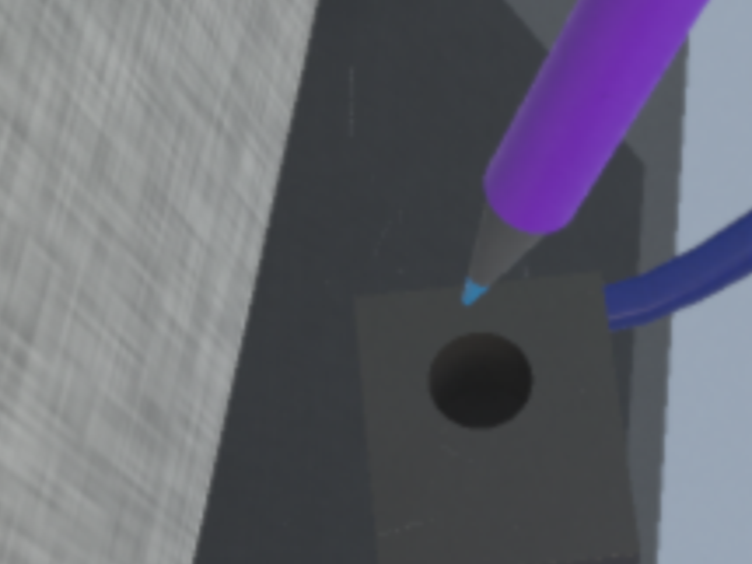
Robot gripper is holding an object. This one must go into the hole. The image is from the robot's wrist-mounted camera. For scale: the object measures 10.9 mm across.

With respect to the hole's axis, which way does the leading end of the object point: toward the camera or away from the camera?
toward
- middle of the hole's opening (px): [480, 380]
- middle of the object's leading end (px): [466, 300]
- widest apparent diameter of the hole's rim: 105 px
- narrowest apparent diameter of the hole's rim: 96 px
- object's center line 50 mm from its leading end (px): [605, 64]
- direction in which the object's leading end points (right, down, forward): [-0.34, 0.40, 0.85]
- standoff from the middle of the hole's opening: 0.0260 m
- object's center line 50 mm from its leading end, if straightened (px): [445, 86]
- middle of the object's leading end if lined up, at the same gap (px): [473, 300]
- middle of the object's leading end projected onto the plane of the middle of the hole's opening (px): [474, 380]
